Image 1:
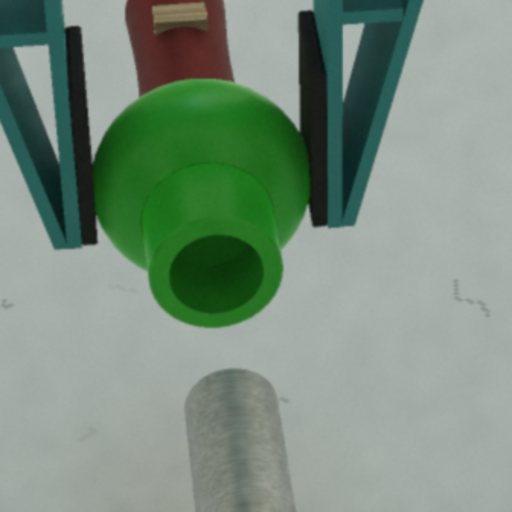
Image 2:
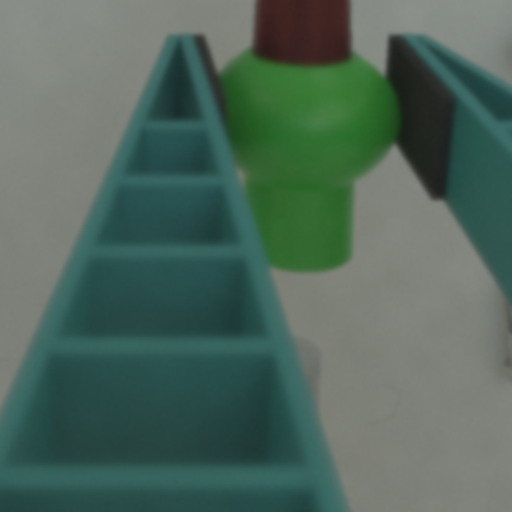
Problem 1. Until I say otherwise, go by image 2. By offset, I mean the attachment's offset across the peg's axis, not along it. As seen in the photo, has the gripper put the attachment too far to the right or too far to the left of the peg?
It has put it too far to the right.

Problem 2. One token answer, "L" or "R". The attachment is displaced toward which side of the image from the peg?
R

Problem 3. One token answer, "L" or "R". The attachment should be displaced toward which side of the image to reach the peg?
L

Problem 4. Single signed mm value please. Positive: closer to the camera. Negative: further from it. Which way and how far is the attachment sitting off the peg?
4.4
